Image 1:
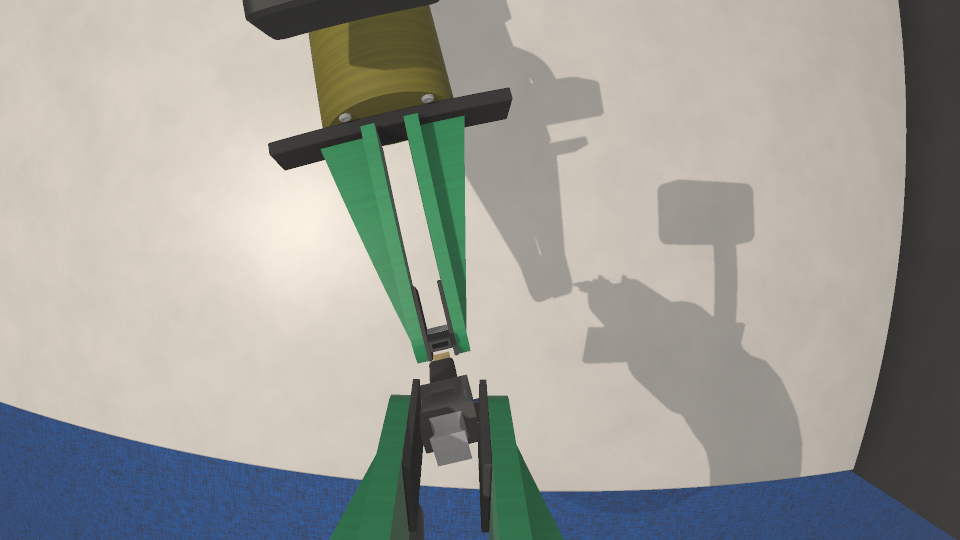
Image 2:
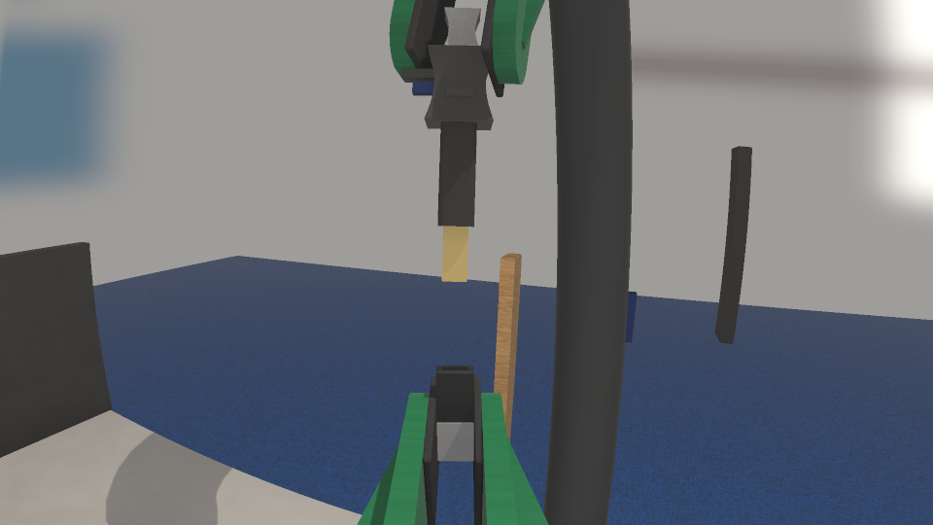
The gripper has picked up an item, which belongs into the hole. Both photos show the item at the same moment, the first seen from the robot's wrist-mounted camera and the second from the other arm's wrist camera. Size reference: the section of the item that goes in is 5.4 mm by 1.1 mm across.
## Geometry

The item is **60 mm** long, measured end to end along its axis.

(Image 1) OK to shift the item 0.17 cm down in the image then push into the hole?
No. Swing the item's tail end 6.1 degrees up in the image, pivoting on its tip. Then make that move, and guide it straight in.

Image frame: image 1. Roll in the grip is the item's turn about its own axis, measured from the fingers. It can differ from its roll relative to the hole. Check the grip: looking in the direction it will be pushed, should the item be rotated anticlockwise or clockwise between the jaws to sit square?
It should be rotated clockwise between the jaws.
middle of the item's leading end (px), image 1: [441, 354]
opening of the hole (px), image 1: [440, 345]
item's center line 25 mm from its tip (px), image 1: [444, 385]
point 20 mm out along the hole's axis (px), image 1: [442, 359]
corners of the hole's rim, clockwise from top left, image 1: [431, 344], [447, 340], [449, 345], [432, 349]
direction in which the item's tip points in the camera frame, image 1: [-0.11, -0.20, 0.97]
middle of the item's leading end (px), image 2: [454, 281]
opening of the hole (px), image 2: [455, 368]
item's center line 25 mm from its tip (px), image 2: [457, 164]
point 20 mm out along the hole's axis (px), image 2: [454, 282]
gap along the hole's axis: 2.06 cm
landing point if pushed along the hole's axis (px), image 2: [454, 371]
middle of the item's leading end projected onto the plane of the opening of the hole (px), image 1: [439, 340]

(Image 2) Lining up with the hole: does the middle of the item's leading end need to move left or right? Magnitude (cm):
0.00 cm

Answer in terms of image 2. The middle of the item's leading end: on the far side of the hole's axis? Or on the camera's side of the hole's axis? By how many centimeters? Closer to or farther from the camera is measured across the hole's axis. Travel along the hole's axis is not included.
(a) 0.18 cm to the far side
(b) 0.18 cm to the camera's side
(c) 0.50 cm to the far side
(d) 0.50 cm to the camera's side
b

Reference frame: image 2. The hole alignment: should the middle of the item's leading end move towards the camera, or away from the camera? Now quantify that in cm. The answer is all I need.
0.18 cm away
